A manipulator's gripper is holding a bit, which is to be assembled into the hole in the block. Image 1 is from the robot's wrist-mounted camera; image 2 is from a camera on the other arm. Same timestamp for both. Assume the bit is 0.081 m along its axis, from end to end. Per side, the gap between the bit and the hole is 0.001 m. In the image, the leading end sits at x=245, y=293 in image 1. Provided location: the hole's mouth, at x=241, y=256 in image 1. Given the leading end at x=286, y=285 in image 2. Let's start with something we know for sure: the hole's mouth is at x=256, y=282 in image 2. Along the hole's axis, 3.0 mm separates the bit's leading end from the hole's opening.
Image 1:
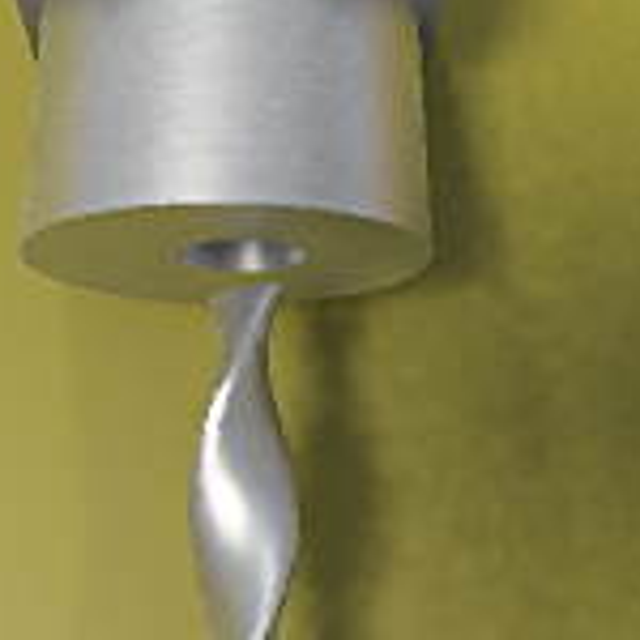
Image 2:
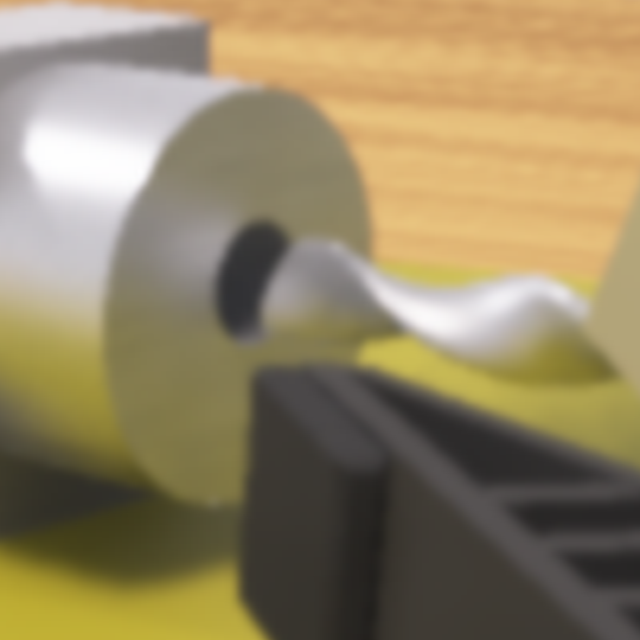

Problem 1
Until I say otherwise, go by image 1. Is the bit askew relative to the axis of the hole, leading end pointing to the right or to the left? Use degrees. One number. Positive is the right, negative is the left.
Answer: 0
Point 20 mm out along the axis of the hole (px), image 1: x=238, y=529
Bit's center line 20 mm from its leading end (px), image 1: x=243, y=575
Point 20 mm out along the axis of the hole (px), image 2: x=445, y=318
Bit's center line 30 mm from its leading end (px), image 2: x=581, y=339
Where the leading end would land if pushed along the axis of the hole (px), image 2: x=259, y=280
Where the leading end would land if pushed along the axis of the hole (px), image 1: x=245, y=255
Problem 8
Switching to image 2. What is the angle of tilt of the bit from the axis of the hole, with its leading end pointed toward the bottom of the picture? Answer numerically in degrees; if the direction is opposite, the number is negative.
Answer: 0
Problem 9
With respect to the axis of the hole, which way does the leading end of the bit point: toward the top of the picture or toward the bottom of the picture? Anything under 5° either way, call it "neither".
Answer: neither
